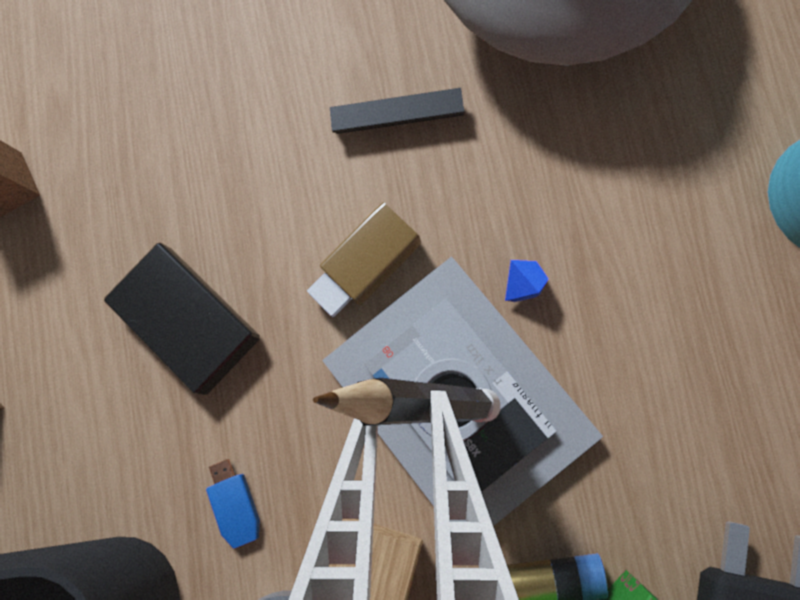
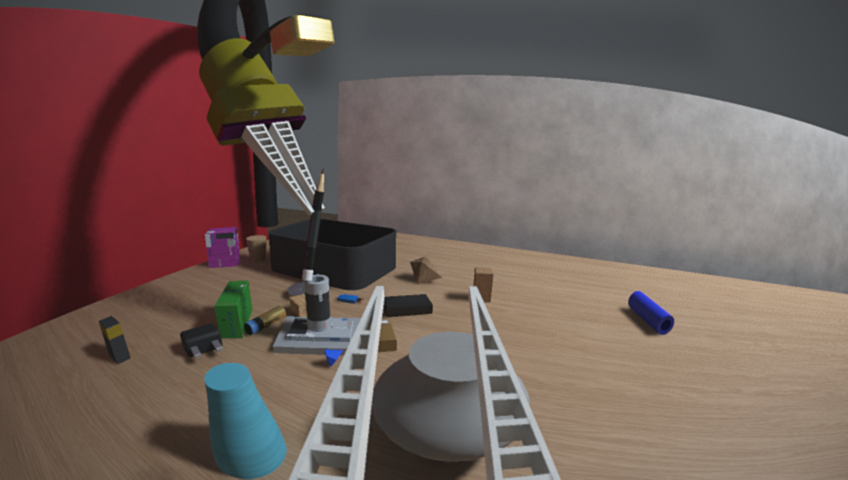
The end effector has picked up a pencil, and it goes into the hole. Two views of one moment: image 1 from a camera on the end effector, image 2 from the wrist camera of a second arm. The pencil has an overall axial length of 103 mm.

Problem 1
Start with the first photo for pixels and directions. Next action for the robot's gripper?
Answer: Swing the pencil's tail end 14.6° right, pivoting on its leading end. Shift the pencil 9.6 mm left. Then slide it straight in.
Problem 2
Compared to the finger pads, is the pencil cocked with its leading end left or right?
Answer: Right
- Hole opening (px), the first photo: (451, 399)
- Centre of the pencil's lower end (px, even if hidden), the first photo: (485, 405)
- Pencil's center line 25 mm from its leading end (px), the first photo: (461, 404)
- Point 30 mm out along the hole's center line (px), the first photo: (446, 396)
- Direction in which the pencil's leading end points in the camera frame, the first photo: [0.35, 0.14, 0.92]
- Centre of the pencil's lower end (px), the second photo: (307, 280)
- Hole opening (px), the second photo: (315, 278)
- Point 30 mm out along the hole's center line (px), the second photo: (314, 248)
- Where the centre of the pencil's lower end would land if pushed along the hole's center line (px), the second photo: (307, 281)
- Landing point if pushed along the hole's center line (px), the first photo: (485, 405)
